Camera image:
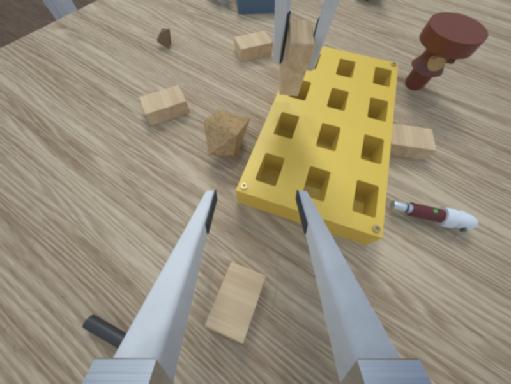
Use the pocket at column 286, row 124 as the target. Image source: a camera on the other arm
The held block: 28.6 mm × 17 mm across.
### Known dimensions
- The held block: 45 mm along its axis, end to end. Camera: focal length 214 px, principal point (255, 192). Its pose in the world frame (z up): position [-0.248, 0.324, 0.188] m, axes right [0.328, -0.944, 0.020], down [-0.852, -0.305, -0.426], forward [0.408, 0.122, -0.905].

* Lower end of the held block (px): (287, 84)
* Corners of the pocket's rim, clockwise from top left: (281, 111), (299, 116), (291, 139), (273, 133)
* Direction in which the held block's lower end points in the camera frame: [-0.09, 0.38, 0.92]
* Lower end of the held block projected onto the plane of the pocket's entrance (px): (283, 107)
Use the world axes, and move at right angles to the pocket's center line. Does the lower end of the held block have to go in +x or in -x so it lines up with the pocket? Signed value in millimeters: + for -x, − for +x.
20.7
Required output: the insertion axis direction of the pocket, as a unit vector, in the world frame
[0.00, 0.00, -1.00]
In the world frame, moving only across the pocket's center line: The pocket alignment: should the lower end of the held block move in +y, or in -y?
-y
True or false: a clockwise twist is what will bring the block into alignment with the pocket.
True
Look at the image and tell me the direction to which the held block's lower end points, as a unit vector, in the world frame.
[0.02, 0.08, -1.00]
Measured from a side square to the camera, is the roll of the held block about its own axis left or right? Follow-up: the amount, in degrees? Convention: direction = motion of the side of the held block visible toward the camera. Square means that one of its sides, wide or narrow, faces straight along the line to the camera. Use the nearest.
Right, 12.9 degrees
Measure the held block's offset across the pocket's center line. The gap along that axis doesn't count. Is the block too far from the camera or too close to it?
Too far from the camera, by 21.7 mm.
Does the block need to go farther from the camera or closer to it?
Closer to the camera, by 21.7 mm.
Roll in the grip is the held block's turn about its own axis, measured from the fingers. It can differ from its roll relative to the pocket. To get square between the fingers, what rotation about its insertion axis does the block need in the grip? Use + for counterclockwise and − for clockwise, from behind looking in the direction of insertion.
-18.1°
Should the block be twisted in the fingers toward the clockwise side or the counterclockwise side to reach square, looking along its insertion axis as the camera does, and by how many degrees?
the clockwise side, 18.1 degrees
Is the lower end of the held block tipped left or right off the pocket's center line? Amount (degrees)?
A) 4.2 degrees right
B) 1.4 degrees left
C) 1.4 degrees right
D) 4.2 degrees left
D
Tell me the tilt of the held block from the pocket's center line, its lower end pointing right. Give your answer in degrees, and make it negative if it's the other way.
-4.2
